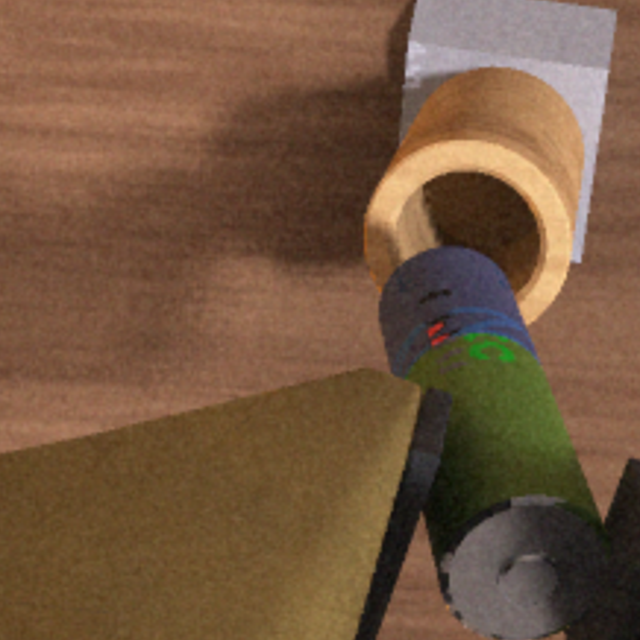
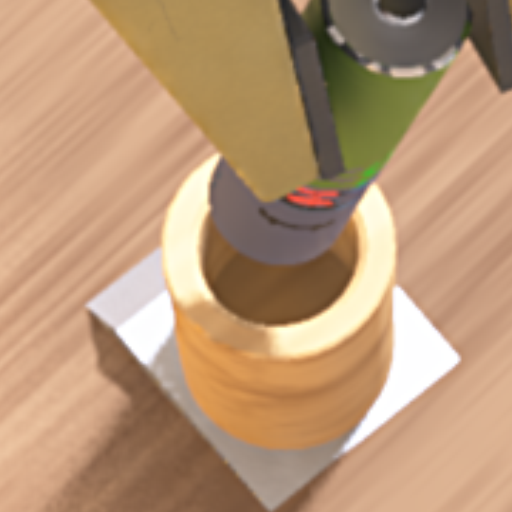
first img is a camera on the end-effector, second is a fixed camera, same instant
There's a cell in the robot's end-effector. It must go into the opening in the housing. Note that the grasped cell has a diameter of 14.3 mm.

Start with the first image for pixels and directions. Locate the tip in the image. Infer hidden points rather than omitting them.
(445, 307)
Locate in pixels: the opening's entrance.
(466, 244)
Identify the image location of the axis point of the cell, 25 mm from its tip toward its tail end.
(481, 423)
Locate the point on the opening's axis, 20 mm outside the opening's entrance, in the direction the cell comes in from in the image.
(447, 300)
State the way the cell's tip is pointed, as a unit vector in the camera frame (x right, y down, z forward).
[-0.17, -0.54, 0.83]
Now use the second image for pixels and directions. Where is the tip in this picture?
(277, 199)
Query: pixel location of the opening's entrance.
(278, 246)
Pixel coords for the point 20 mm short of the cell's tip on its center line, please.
(322, 125)
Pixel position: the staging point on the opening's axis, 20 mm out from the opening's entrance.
(272, 193)
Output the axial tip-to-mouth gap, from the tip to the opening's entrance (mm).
20.1 mm
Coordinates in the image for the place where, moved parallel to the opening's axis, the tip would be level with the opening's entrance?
(282, 252)
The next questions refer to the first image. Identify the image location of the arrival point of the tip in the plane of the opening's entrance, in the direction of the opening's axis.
(464, 251)
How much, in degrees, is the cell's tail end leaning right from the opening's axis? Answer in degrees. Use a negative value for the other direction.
15
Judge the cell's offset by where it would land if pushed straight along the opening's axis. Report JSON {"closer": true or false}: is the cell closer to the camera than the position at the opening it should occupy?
{"closer": false}
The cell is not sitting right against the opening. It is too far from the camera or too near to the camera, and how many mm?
Too far from the camera, by 0.8 mm.
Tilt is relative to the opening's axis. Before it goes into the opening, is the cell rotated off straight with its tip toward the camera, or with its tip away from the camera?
It's rotated with its tip toward the camera.
